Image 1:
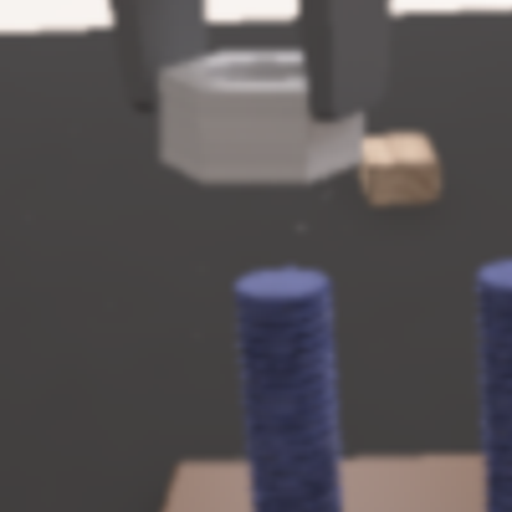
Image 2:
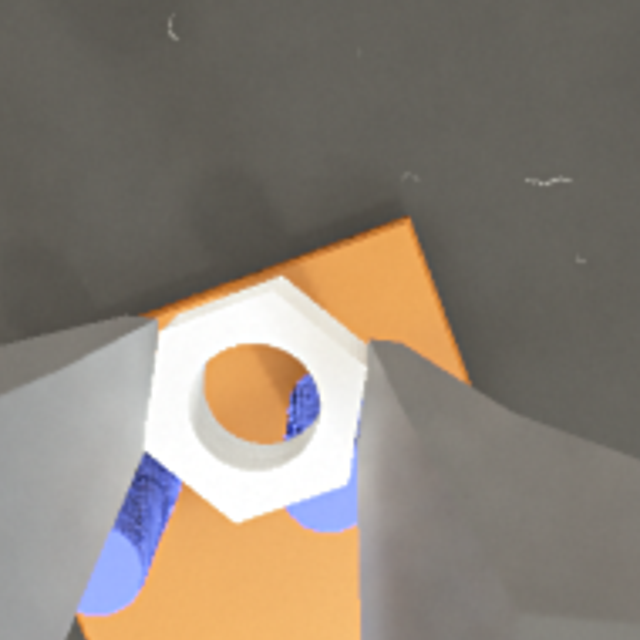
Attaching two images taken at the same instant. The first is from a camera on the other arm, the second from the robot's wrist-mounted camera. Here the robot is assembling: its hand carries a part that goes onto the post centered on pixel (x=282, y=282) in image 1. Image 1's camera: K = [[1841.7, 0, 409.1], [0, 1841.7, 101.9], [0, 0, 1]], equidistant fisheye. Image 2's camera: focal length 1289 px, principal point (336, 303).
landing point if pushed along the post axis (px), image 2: (273, 347)
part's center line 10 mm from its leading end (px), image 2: (257, 401)
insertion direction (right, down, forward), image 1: [0.04, 0.98, 0.19]
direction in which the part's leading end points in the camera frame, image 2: [0.04, -0.15, 0.99]

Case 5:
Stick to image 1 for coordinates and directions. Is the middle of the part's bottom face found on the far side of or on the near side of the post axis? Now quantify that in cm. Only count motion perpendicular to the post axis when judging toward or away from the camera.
near side, 2.35 cm
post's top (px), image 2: (328, 485)
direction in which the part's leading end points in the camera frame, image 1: [0.00, 0.98, 0.21]
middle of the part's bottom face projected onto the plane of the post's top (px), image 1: (272, 327)
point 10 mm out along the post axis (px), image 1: (278, 222)
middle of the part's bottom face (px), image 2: (264, 384)

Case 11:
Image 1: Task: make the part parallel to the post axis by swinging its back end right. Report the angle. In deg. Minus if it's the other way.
-2.1

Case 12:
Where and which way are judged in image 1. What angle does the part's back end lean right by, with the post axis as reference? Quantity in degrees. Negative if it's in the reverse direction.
2.1
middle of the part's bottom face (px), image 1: (262, 161)
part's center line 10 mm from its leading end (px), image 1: (260, 95)

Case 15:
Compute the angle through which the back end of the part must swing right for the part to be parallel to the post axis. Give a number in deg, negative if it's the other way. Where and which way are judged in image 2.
2.6

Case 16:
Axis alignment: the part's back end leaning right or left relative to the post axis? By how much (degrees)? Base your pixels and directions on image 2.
left, 2.6°
